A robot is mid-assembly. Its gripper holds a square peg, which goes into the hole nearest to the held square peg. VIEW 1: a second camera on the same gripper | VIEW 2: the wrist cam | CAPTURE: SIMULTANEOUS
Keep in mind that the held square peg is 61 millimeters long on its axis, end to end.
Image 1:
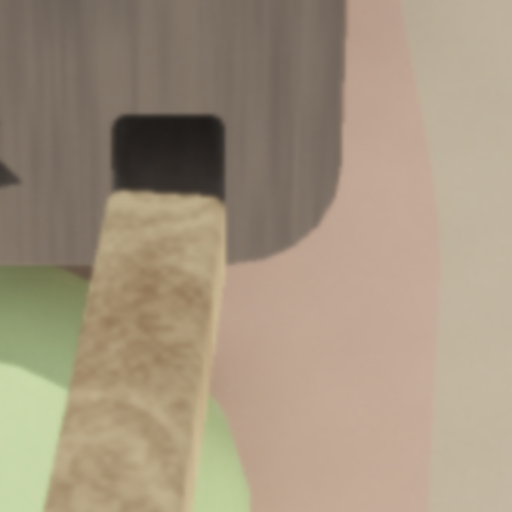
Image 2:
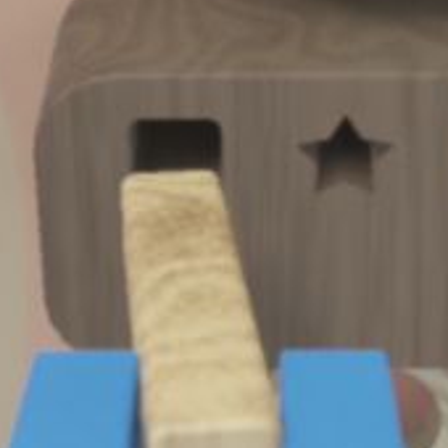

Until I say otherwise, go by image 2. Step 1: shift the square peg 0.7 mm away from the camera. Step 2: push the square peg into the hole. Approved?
No. Tilt the square peg's back end 5° left and 13° away from the camera, pivoting on its tip. Then make that move, and slide it straight in.
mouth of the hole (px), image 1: (168, 165)
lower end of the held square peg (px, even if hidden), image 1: (167, 235)
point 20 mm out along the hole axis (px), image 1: (169, 261)
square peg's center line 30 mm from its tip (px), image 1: (127, 467)
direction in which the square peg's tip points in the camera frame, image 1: [0.12, -0.60, 0.79]
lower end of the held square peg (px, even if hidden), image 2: (171, 216)
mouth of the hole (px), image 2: (175, 159)
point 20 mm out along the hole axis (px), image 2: (167, 253)
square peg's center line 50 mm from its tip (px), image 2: (206, 421)
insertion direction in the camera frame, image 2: [0.00, -0.45, 0.89]
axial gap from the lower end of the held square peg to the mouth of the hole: 13.6 mm
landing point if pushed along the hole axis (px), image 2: (176, 153)
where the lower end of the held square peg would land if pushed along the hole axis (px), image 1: (167, 171)
